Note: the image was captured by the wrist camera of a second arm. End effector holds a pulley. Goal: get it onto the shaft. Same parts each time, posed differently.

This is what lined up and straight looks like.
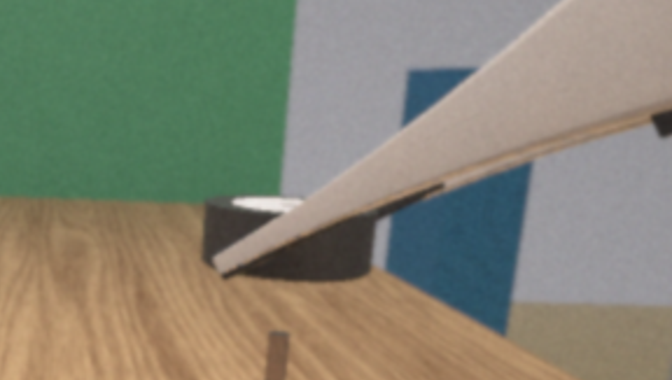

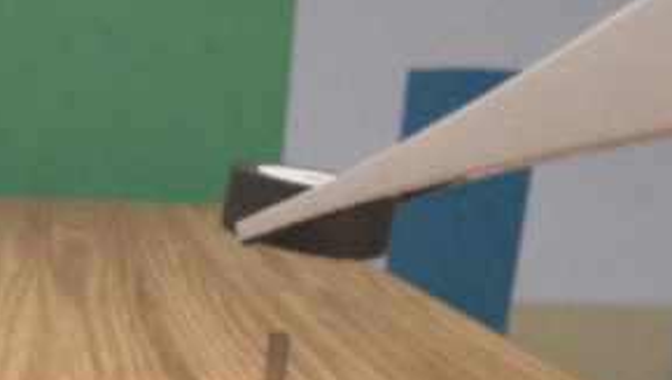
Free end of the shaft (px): [279, 333]
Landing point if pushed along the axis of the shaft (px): [293, 330]
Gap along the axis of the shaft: 24 mm

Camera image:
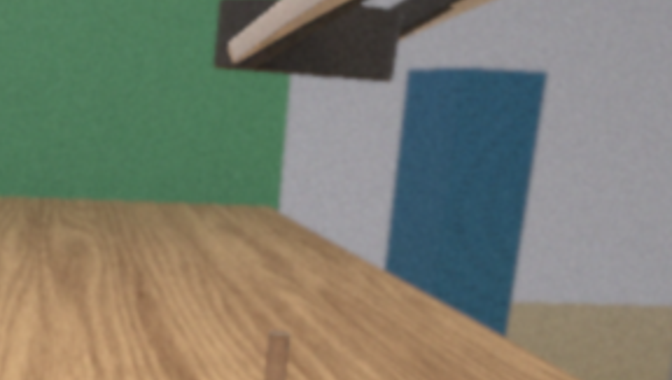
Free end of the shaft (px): [279, 333]
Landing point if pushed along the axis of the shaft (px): [279, 333]
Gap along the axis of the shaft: 64 mm

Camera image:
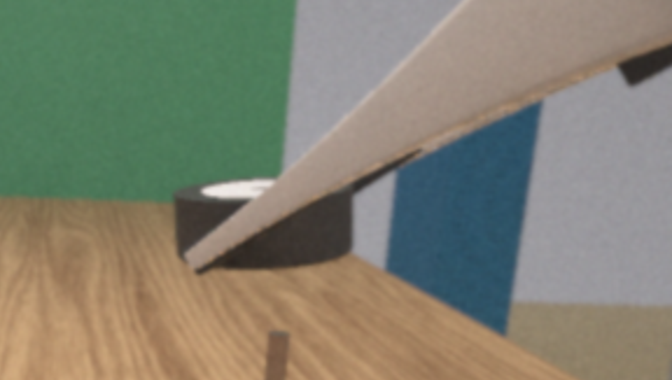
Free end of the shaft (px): [279, 333]
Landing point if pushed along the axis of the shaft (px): [257, 340]
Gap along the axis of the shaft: 22 mm

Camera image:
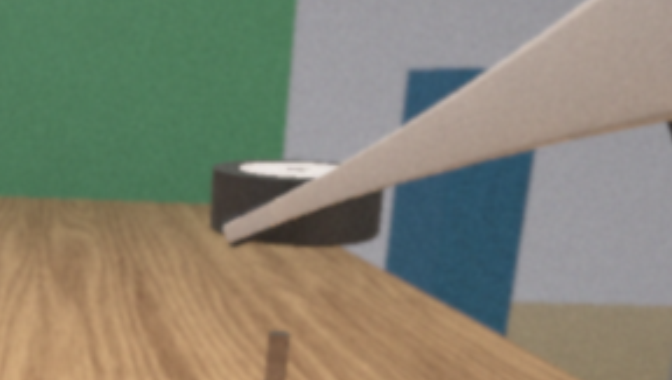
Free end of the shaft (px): [279, 333]
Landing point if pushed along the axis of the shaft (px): [284, 330]
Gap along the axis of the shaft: 26 mm

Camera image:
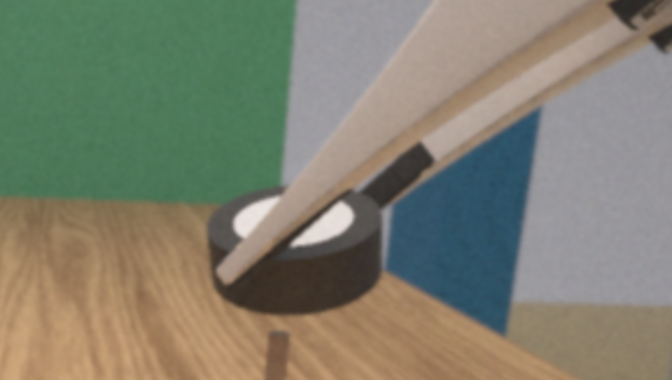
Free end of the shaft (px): [279, 333]
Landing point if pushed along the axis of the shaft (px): [290, 333]
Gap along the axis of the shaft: 16 mm
